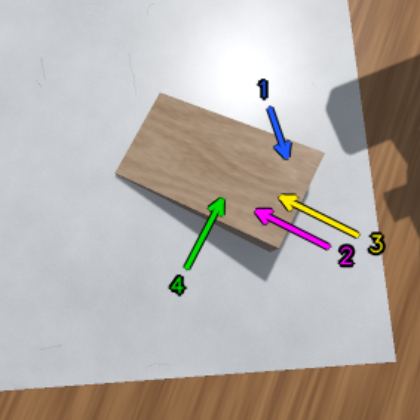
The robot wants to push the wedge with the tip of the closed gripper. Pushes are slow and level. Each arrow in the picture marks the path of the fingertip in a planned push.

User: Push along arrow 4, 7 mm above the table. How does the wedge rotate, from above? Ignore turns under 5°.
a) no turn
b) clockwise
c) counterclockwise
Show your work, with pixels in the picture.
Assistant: The push goes from [187, 267] to [221, 200].
In the picture, it goes mostly up.
The center of mass is at [235, 177].
The push's line passes through the center of mass.
Pushing up, through the center of mass, slides it with almost no turn.
Answer: a
